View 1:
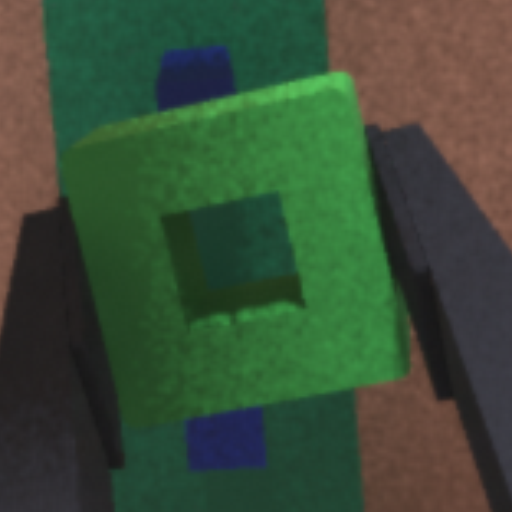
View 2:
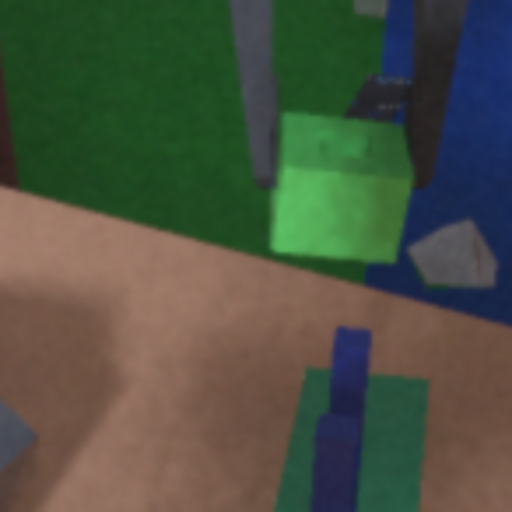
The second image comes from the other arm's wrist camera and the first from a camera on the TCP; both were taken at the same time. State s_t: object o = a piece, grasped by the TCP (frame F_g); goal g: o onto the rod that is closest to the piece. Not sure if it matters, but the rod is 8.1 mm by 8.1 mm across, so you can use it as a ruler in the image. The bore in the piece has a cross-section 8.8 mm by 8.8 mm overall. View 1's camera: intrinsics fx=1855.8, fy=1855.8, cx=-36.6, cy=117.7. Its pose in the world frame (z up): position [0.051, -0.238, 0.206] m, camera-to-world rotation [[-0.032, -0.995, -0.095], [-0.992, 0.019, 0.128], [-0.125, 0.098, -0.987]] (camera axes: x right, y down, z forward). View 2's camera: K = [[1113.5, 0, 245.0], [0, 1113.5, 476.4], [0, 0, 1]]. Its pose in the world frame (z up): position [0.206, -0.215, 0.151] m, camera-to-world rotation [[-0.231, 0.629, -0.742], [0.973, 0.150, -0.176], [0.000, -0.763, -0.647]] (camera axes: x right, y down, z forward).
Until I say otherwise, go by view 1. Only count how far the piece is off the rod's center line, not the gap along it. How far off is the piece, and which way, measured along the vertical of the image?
5 mm toward the bottom

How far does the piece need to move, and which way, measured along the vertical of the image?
5 mm toward the top

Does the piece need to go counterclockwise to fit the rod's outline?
No

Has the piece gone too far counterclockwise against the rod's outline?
Yes

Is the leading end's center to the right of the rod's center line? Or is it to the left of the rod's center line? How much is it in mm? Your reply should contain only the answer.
4 mm right

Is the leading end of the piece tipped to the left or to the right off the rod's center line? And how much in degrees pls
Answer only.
6° right

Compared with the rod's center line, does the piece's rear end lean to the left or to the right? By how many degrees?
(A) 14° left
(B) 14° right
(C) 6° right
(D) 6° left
D
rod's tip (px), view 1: (198, 119)
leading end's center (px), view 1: (248, 227)
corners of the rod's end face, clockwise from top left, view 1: (155, 83), (234, 77), (241, 155), (162, 161)
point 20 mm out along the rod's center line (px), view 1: (198, 141)
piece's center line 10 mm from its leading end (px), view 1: (239, 248)
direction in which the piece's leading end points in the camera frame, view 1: [0.22, -0.10, 0.97]
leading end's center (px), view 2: (331, 227)
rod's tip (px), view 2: (336, 427)
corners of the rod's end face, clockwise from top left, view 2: (319, 412), (359, 416), (355, 441), (314, 437)
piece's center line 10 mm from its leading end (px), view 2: (340, 175)
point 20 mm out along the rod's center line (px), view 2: (342, 342)
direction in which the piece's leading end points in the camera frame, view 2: [-0.10, 0.75, 0.66]
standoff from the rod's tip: 41 mm
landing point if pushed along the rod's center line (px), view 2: (321, 410)
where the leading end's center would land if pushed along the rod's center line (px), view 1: (238, 165)

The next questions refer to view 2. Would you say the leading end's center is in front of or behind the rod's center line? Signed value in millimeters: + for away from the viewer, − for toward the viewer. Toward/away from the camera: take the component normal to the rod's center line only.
5

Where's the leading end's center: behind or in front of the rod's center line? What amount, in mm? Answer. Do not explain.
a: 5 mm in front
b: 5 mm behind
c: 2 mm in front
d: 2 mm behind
b
